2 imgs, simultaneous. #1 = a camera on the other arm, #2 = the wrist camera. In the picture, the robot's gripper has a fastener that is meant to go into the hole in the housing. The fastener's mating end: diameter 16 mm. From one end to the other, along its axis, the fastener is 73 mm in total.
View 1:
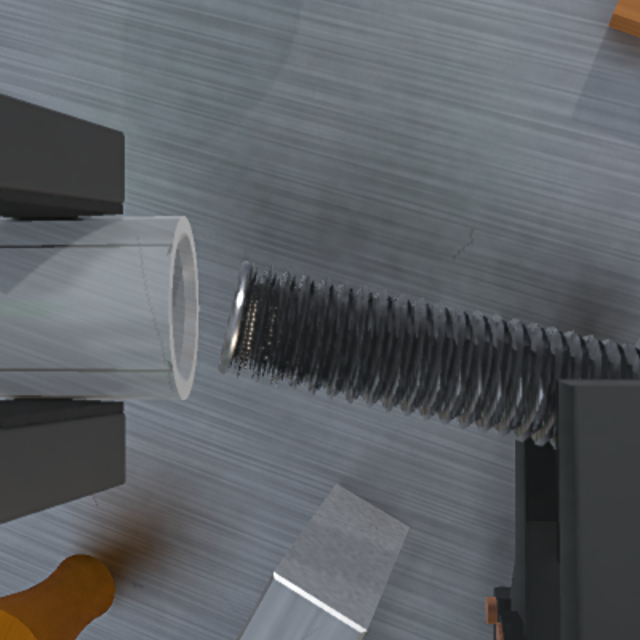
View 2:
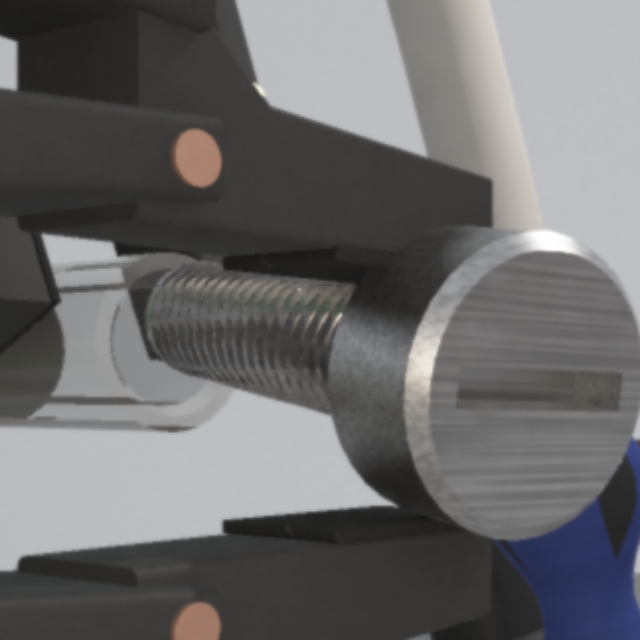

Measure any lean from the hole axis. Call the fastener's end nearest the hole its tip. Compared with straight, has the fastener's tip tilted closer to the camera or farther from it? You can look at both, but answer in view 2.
Farther from the camera.
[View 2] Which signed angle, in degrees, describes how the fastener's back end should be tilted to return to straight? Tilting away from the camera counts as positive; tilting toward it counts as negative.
+13.3°
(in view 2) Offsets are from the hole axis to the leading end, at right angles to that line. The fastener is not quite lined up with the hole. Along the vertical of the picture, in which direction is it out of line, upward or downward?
Upward
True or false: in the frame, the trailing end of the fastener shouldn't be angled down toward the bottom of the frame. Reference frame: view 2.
True
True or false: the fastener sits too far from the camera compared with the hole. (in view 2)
False
